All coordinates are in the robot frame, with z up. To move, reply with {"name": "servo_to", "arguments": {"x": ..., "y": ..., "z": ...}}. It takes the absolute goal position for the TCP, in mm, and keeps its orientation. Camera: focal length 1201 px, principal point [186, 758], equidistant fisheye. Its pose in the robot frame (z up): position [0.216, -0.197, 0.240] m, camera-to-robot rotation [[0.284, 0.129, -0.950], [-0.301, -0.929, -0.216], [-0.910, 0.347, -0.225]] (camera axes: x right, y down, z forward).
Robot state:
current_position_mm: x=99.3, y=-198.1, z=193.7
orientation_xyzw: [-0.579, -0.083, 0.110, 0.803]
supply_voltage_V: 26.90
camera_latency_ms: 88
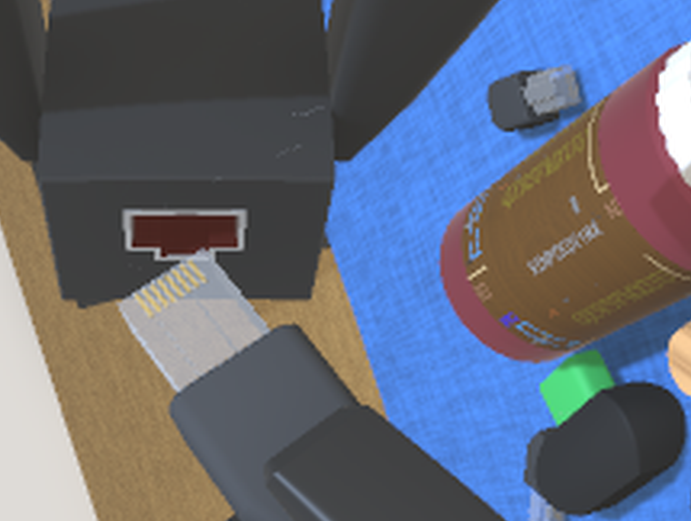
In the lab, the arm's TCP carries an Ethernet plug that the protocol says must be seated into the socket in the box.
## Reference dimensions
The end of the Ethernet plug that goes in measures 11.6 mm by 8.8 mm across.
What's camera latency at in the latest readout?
88 ms
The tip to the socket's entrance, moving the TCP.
{"name": "servo_to", "arguments": {"x": 97.9, "y": -191.7, "z": 188.9}}
